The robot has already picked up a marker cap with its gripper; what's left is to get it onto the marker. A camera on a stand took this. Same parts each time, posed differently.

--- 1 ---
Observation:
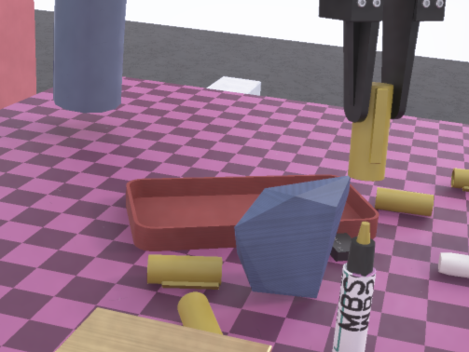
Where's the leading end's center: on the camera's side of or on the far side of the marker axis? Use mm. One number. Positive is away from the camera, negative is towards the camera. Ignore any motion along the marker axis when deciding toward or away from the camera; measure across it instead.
3
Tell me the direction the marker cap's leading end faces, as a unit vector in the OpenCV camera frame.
[-0.06, 0.98, 0.20]

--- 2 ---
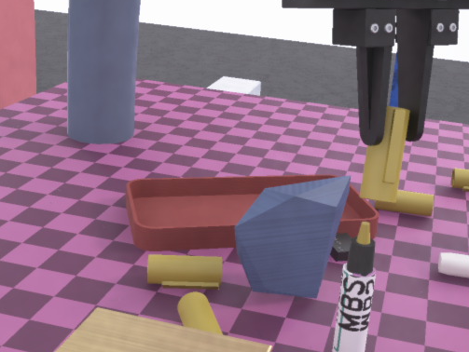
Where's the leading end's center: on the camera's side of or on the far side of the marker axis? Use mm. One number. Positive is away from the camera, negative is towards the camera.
2
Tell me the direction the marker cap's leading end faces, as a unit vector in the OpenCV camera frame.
[-0.15, 0.99, -0.01]

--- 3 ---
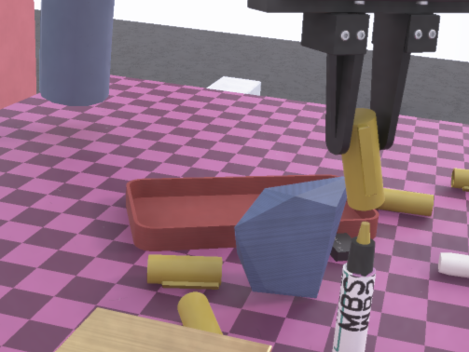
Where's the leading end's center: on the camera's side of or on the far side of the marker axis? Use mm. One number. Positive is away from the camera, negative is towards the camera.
-2
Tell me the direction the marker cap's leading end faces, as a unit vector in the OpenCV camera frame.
[0.16, 0.88, 0.45]

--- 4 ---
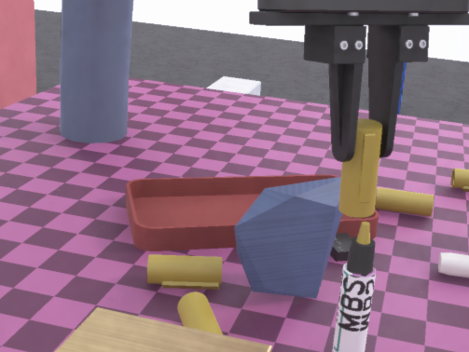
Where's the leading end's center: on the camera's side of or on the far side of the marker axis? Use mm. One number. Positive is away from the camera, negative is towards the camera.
8
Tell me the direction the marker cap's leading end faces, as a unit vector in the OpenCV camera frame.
[-0.03, 0.93, 0.37]

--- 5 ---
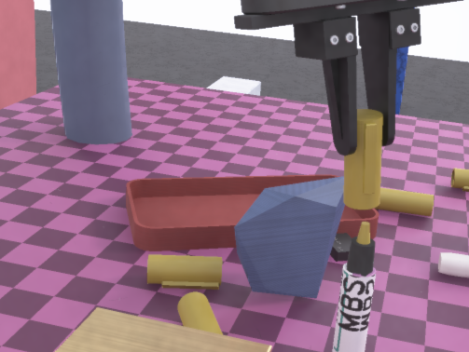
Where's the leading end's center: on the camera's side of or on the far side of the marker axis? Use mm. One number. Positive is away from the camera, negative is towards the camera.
4
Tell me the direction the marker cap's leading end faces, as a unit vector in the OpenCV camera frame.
[0.03, 0.93, 0.37]

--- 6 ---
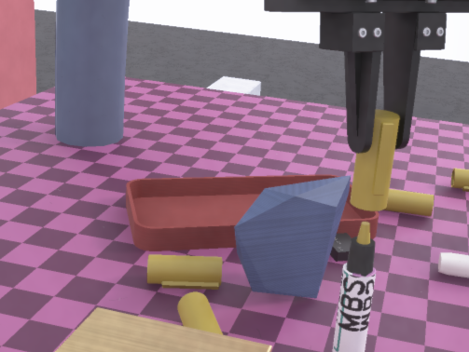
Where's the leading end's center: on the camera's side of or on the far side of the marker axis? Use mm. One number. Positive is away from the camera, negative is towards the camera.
0
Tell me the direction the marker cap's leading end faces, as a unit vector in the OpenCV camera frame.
[-0.08, 0.94, 0.32]

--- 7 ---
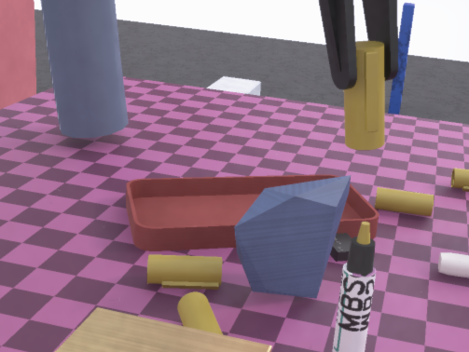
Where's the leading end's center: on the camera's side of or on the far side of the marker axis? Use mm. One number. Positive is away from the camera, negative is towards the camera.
-15
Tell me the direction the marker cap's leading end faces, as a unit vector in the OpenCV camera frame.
[0.06, 0.93, 0.35]

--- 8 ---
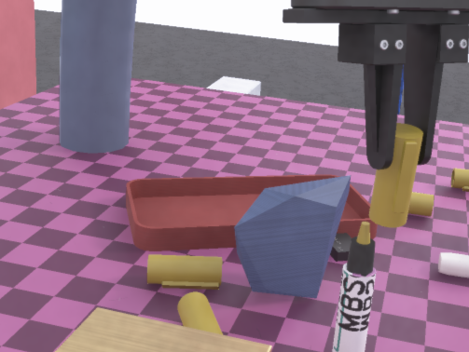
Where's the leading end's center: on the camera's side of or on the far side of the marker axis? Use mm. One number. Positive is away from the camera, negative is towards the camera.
-9
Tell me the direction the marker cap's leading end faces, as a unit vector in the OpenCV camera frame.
[-0.08, 0.90, 0.42]
